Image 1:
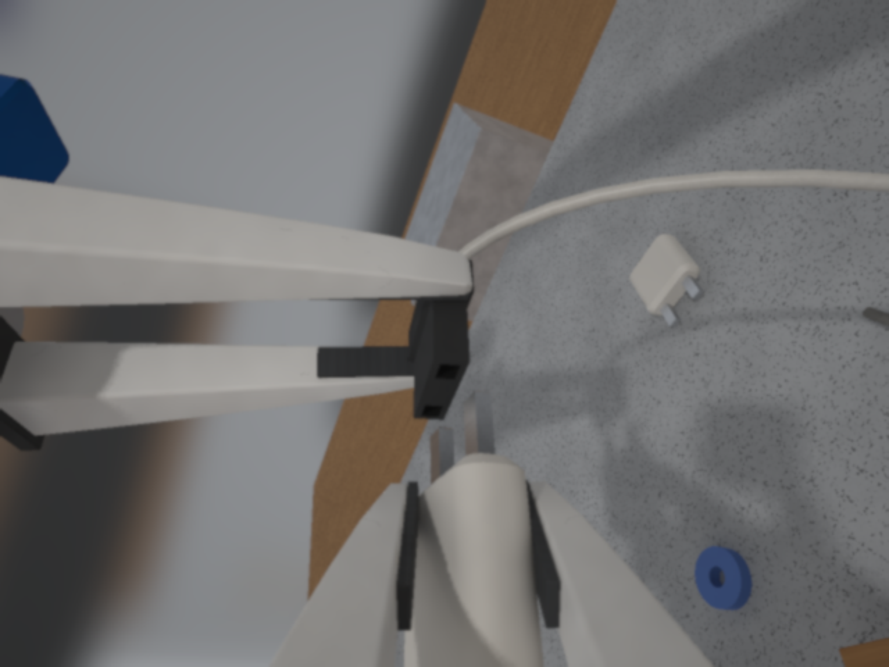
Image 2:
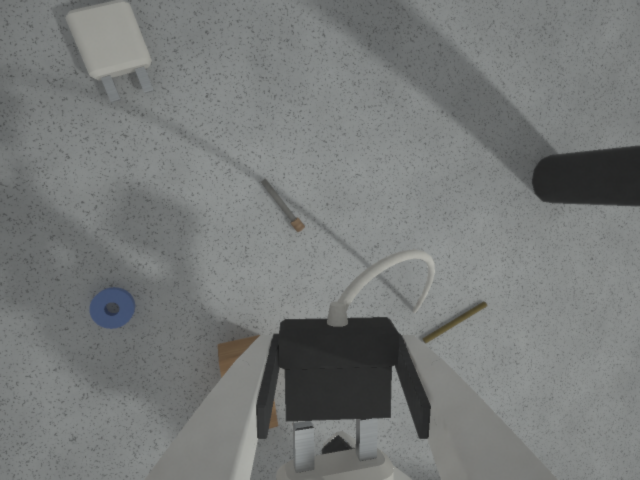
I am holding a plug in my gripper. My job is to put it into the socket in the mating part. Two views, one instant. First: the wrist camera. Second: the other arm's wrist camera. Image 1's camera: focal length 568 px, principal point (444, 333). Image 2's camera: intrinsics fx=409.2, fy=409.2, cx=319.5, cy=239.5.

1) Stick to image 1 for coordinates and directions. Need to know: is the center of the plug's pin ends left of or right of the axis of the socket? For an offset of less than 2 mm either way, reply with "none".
right
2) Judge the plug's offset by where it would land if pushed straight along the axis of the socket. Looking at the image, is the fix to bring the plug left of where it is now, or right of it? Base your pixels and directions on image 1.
The fix is to bring it left.
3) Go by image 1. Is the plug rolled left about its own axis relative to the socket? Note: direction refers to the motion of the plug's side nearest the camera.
no
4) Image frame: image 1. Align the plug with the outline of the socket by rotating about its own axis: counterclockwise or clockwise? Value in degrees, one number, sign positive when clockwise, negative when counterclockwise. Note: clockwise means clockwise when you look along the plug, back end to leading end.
-11
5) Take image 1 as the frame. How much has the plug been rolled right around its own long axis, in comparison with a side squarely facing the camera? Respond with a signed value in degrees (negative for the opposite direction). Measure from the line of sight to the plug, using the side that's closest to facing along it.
24
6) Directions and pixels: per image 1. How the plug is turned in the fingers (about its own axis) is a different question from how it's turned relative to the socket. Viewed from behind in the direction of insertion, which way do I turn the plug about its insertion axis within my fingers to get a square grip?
Anticlockwise
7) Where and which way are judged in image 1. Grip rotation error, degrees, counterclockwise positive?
-22°
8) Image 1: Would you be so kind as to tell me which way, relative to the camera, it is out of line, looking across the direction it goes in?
Away from the camera
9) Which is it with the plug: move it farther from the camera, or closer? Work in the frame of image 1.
Move it closer to the camera, 1.0 mm.
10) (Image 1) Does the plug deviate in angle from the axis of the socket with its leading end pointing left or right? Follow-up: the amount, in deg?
0°
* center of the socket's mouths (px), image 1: (439, 392)
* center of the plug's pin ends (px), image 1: (458, 414)
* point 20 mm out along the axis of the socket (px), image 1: (440, 471)
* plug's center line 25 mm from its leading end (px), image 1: (462, 519)
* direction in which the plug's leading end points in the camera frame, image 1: [-0.02, -0.85, 0.53]
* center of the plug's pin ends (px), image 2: (335, 419)
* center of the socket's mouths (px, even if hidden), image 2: (337, 412)
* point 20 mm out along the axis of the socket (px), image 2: (337, 468)
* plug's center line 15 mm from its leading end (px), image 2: (335, 459)
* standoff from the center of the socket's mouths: 5.5 mm
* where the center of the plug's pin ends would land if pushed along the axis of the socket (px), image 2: (335, 404)
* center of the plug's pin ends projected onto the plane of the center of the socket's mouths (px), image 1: (457, 394)
